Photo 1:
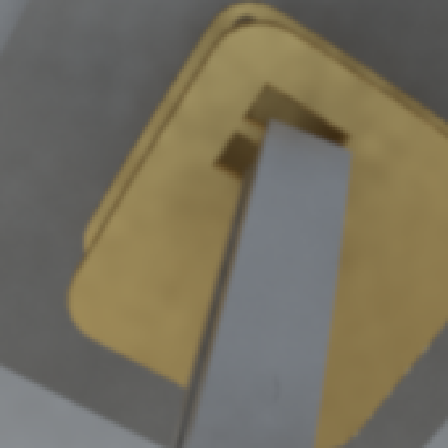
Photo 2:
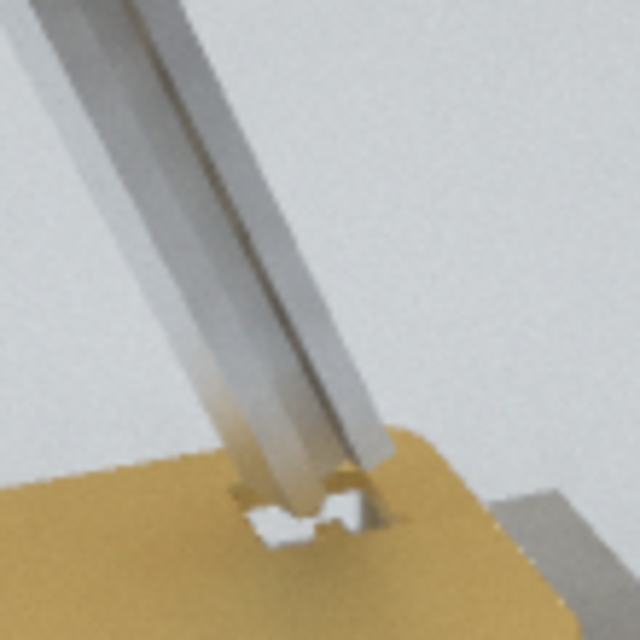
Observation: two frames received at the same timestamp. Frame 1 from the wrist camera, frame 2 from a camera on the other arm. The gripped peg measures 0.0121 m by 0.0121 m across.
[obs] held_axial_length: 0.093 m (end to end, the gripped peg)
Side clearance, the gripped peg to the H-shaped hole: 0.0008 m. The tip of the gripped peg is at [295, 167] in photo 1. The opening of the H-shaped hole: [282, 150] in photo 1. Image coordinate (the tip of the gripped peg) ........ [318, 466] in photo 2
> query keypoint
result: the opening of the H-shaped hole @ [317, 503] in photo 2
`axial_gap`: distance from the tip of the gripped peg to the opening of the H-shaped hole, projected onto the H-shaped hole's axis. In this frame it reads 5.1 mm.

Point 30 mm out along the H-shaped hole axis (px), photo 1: [302, 217]
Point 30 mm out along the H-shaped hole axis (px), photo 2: [299, 223]
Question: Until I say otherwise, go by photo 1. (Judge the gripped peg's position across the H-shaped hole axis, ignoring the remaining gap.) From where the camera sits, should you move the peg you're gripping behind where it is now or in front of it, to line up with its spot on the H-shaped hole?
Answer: In front
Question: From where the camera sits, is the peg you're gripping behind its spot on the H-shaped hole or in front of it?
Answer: Behind
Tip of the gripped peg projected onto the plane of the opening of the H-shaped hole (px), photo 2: [321, 512]
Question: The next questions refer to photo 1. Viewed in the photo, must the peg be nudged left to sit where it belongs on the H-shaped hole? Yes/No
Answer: Yes
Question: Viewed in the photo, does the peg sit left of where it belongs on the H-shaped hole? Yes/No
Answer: No
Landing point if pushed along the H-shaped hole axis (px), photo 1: [292, 157]
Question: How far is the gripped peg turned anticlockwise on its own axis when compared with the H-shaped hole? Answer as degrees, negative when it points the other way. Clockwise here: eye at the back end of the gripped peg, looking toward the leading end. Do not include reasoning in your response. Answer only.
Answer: +11.4
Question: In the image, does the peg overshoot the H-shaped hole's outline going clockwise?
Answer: No.
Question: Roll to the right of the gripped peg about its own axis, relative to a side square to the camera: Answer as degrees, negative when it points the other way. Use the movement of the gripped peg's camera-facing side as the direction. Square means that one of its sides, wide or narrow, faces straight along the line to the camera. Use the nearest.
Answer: +12.8
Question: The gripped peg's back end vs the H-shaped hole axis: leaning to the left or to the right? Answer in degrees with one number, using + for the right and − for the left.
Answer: -15.9
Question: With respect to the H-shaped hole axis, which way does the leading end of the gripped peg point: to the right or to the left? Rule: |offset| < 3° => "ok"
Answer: Right
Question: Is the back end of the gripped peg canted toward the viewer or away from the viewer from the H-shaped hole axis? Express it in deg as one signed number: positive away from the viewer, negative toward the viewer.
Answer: +13.7
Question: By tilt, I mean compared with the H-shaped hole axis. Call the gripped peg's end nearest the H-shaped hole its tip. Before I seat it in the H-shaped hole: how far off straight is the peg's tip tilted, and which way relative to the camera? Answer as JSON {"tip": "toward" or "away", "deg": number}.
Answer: {"tip": "toward", "deg": 13.7}
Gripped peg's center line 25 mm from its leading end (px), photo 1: [272, 280]
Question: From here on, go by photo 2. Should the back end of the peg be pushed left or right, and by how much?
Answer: Right, 20.0°
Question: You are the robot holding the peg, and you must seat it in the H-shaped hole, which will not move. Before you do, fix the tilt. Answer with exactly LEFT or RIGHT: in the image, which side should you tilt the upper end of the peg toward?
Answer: RIGHT
